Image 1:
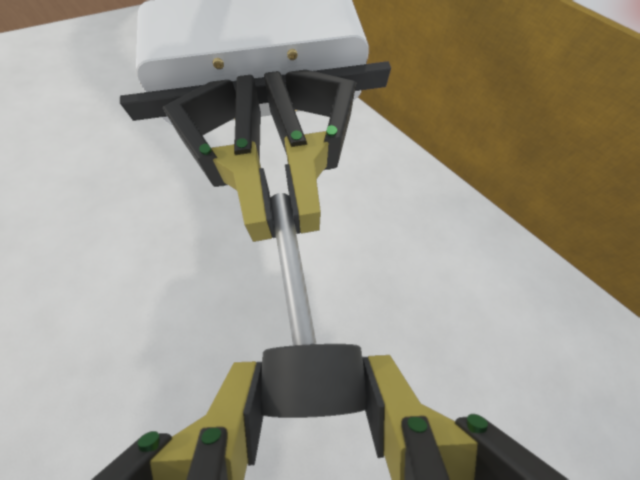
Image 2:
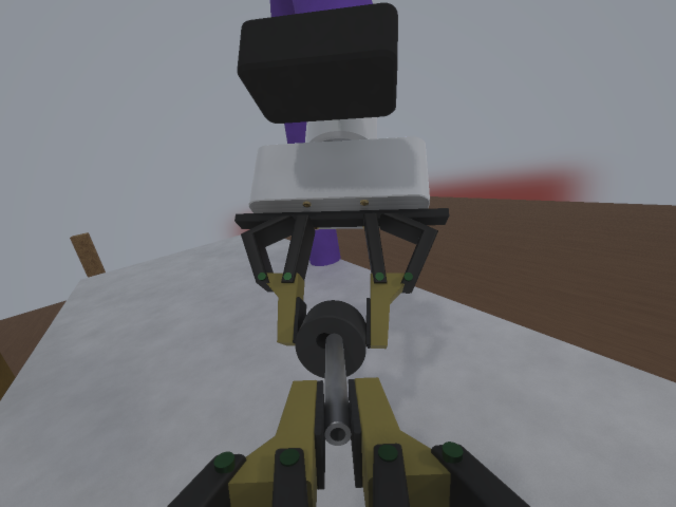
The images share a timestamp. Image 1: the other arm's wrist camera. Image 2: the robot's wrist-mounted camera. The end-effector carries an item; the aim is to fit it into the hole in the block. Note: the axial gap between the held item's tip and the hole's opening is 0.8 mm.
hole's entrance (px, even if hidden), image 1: (318, 347)
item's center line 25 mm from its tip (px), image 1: (293, 278)
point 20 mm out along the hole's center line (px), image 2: (317, 364)
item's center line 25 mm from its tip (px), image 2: (335, 369)

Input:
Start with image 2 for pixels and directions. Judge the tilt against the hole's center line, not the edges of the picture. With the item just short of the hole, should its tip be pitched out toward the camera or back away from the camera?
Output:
Out toward the camera

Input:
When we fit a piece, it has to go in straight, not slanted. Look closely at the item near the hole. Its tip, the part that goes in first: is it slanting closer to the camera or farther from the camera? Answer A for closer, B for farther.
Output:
B

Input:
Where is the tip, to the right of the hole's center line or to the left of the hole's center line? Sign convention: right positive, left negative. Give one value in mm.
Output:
+4.5
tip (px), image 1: (304, 345)
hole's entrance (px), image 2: (324, 341)
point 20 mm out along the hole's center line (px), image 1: (315, 292)
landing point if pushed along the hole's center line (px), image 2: (334, 340)
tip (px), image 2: (334, 341)
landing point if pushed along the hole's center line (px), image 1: (305, 347)

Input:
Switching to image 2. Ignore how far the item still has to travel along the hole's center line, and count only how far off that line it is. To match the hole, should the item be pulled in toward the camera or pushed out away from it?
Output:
Pushed out

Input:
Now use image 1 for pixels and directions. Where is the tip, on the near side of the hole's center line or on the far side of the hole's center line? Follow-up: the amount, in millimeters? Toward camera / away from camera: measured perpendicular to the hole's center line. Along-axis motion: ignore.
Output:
0.5 mm to the near side
